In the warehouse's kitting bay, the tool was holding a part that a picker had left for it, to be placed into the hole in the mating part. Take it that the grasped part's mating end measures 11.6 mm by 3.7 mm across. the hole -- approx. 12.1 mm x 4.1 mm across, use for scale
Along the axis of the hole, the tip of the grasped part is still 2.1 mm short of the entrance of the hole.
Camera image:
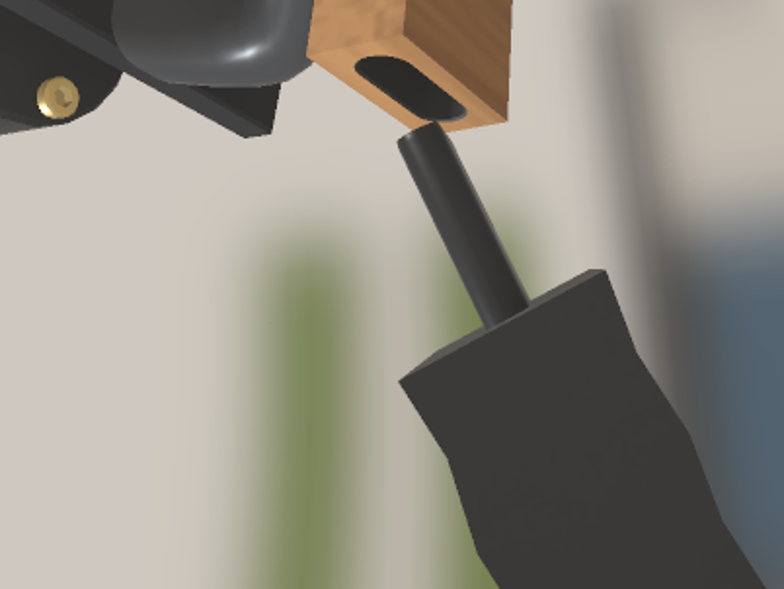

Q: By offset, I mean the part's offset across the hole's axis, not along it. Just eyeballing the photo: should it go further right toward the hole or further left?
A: It should go further left.
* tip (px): (423, 138)
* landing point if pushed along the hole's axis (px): (425, 114)
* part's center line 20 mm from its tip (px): (535, 368)
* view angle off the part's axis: 80.7 degrees
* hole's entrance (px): (413, 91)

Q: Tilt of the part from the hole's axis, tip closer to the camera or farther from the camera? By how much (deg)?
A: 11.9 degrees closer

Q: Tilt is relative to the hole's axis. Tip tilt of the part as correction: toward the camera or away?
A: As correction, the tip should be tilted 11.9° away from the camera.

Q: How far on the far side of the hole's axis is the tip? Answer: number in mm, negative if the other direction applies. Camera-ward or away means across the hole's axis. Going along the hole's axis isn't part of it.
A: +4

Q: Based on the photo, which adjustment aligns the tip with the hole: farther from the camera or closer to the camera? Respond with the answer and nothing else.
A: closer

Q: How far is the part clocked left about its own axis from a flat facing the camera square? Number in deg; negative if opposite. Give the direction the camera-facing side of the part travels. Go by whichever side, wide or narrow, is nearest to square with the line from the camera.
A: +2.9
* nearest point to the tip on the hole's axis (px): (411, 116)

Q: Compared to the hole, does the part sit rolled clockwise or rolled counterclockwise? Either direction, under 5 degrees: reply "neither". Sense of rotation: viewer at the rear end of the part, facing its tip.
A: clockwise

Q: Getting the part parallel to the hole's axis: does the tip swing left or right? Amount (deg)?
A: 30.1 degrees right

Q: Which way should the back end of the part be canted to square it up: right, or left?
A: It should be canted left.
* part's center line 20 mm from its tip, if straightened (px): (401, 397)
